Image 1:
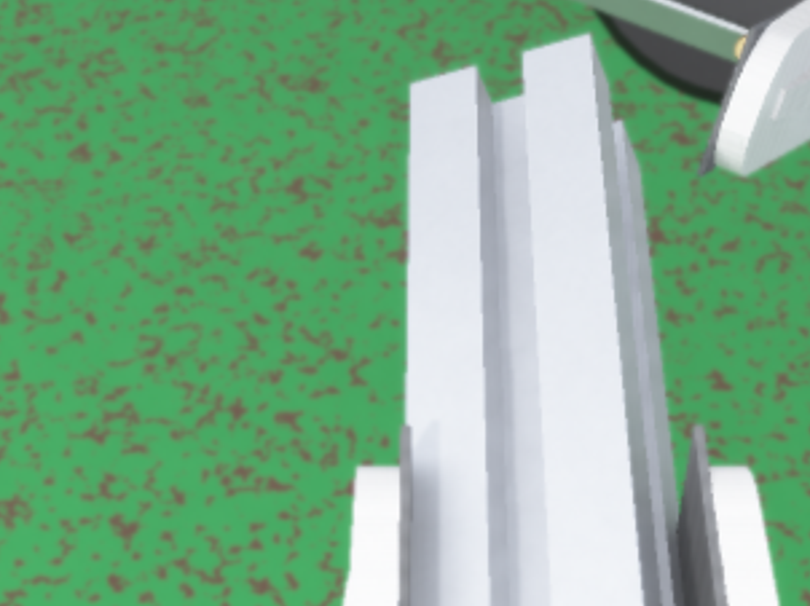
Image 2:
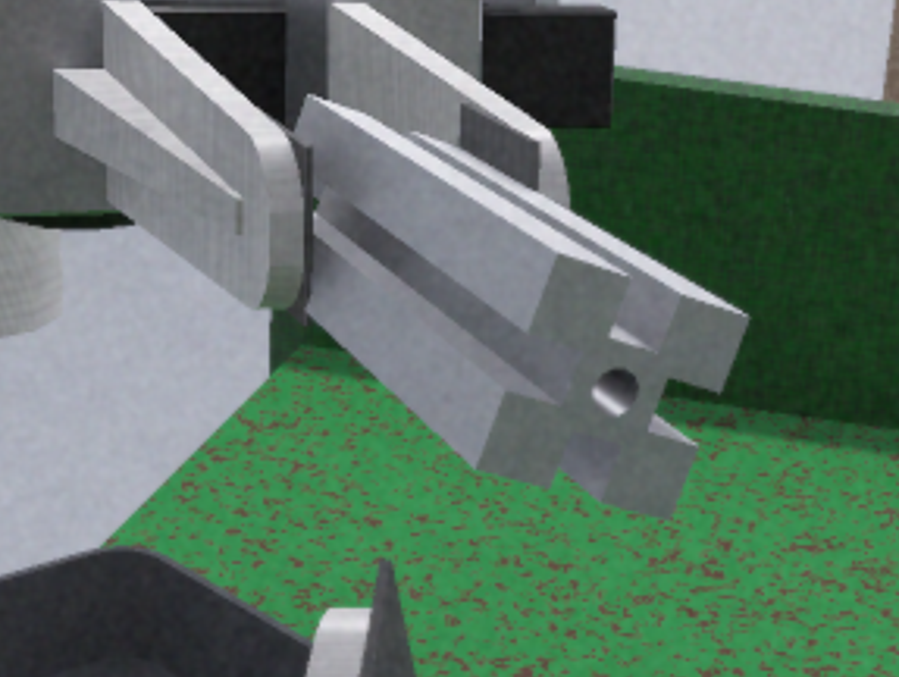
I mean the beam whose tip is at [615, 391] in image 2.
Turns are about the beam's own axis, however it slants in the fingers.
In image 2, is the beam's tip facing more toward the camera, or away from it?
Toward
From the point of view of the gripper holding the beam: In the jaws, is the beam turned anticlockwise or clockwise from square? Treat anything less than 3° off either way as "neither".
Anticlockwise
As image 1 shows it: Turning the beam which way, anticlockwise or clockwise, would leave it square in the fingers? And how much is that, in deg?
Clockwise, 20°
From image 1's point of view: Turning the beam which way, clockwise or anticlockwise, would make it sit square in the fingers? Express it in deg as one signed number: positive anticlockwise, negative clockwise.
-20
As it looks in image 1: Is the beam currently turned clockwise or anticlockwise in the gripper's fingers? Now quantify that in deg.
Anticlockwise, 20°
